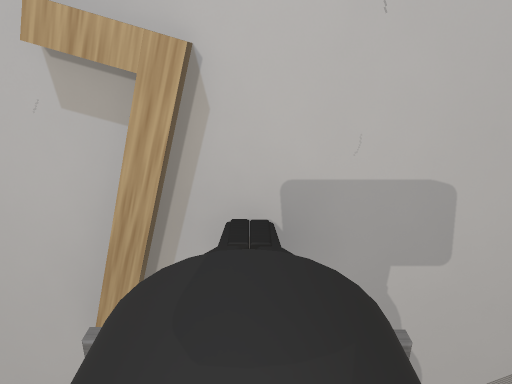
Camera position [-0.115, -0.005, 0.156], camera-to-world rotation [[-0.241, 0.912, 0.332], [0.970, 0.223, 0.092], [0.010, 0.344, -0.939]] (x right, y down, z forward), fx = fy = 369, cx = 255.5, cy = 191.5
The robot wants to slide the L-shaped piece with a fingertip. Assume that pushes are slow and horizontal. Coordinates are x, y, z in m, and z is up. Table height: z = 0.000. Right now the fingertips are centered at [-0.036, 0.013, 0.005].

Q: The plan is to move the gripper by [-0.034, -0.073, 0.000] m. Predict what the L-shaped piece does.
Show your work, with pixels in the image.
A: The push goes from [249, 244] to [96, 137].
In the image, it goes mostly left.
The center of mass is at [127, 181].
The push's line passes above the center of mass.
Pushing left, above the center of mass, turns it counterclockwise.
Answer: It slides, and turns counterclockwise by about 15° (seen from above).
